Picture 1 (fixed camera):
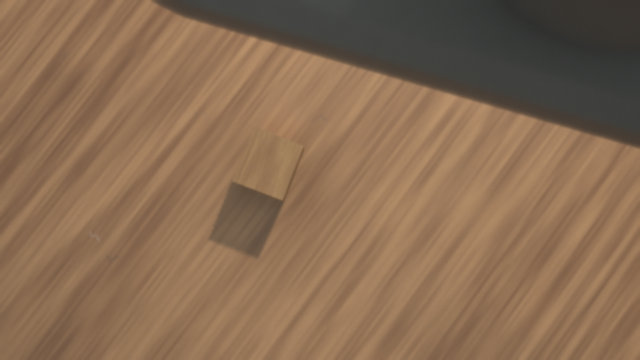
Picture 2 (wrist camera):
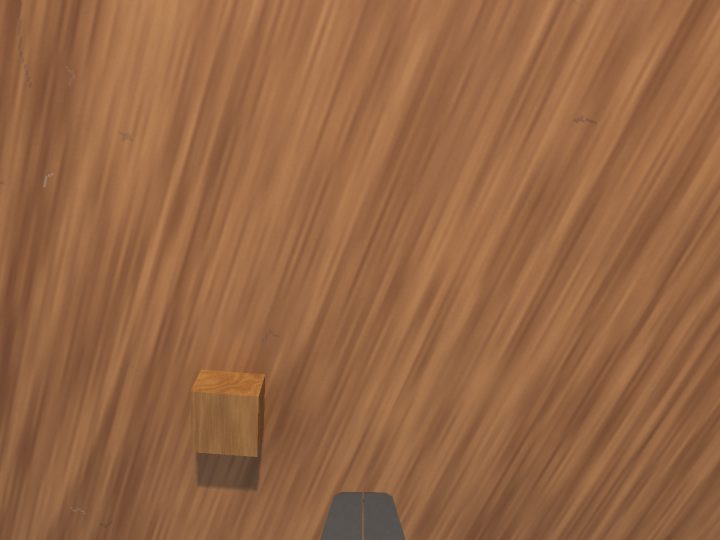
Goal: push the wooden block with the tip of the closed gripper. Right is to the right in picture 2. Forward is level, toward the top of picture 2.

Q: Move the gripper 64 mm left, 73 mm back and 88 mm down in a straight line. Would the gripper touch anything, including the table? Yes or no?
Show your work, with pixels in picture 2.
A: Path of the gripper's tip: [363, 503] to [185, 483]
Height above the table: 103 mm to 15 mm
Nothing is in the way.
Answer: No
